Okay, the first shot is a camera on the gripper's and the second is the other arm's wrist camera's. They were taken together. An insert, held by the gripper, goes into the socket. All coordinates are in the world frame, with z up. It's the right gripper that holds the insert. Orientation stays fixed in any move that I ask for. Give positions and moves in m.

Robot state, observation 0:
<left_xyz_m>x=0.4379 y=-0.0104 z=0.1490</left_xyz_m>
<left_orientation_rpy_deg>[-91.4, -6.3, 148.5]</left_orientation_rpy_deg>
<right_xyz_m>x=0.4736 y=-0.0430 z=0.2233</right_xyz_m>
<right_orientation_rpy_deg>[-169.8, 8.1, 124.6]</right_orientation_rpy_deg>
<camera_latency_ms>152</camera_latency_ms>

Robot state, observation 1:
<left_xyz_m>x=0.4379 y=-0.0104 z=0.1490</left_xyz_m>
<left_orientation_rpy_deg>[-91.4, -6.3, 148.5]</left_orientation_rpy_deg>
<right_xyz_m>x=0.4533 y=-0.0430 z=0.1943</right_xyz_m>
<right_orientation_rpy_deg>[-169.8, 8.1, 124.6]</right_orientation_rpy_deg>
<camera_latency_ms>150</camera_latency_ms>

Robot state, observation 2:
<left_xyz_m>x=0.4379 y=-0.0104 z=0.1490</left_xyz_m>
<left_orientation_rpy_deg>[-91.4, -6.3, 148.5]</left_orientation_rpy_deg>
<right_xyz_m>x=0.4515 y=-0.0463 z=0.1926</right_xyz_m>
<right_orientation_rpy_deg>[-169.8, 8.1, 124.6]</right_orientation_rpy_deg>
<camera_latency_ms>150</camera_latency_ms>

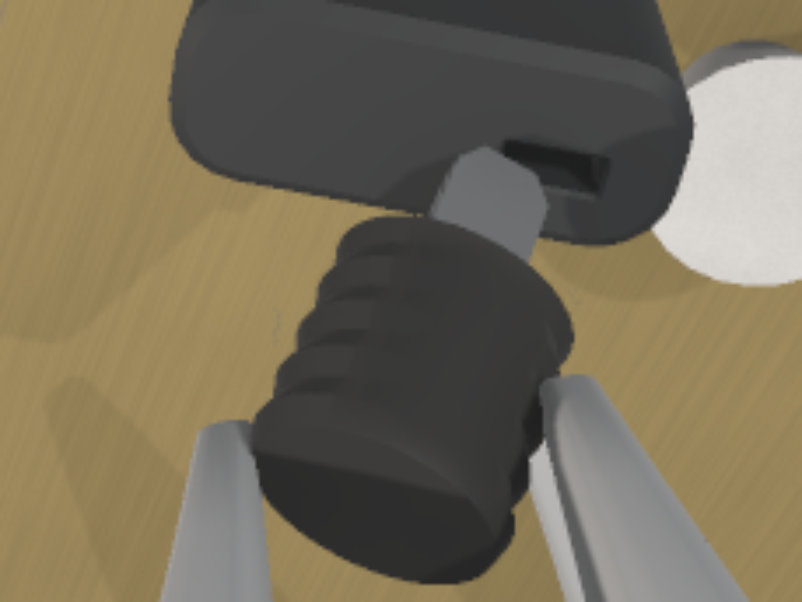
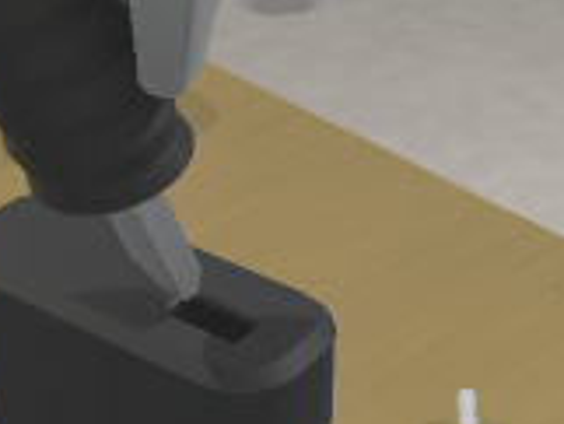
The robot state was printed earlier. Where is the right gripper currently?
x=0.4515 y=-0.0463 z=0.1926
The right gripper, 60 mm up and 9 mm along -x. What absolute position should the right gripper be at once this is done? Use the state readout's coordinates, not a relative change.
x=0.4425 y=-0.0463 z=0.2526
